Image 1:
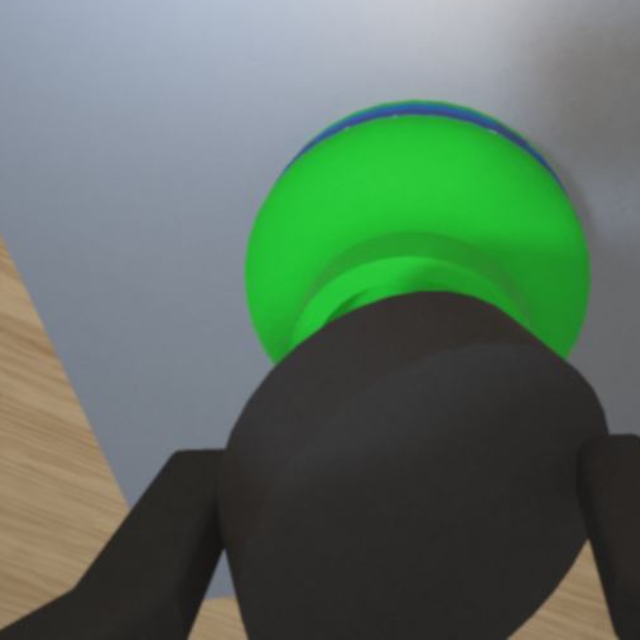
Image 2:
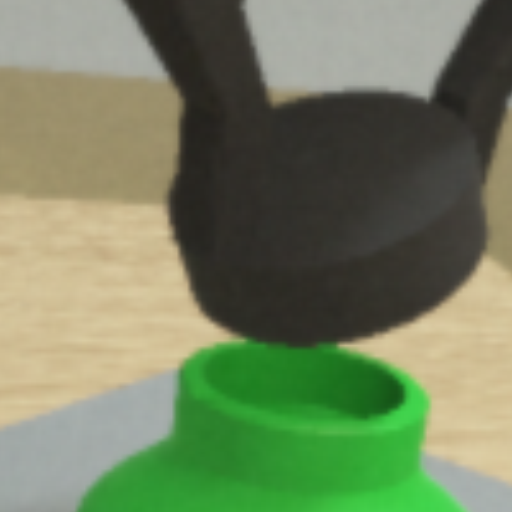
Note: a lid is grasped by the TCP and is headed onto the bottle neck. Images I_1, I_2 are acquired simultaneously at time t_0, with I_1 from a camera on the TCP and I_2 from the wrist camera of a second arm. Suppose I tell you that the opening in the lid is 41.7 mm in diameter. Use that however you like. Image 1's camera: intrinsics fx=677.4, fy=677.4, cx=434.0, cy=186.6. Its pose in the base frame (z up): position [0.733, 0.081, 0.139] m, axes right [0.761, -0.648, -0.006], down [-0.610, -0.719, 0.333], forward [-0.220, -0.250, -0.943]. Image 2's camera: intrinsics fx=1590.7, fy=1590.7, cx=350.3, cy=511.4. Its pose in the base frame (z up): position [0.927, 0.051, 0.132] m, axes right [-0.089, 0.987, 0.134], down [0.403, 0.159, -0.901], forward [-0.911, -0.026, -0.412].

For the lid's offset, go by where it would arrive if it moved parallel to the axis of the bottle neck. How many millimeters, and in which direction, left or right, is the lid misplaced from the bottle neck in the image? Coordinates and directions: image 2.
2.4 mm, right

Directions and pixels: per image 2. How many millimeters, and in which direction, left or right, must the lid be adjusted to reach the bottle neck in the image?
2.4 mm, left

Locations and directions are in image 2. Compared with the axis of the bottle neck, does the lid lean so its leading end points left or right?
right

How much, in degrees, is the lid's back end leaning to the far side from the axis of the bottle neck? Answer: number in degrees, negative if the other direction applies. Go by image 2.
-20.7

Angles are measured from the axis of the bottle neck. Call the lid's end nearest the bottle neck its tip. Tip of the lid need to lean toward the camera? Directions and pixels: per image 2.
Yes

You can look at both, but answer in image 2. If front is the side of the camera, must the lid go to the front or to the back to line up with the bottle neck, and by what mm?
To the back, 1.0 mm.
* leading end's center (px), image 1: (399, 453)
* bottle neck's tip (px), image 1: (412, 371)
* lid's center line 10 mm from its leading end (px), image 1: (432, 504)
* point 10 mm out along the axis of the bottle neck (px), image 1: (409, 411)
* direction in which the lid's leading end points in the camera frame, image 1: [-0.44, -0.27, 0.86]
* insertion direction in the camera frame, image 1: [0.01, -0.33, 0.94]
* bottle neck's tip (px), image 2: (305, 380)
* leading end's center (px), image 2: (337, 252)
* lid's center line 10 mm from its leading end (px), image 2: (325, 197)
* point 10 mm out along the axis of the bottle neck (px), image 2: (312, 320)
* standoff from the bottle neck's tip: 0.0217 m
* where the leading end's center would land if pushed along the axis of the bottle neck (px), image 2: (319, 384)
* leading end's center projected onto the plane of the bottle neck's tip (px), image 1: (406, 358)

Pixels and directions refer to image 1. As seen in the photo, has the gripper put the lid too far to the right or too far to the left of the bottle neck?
It has put it too far to the left.

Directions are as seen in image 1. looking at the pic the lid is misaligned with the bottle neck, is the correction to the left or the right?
to the right
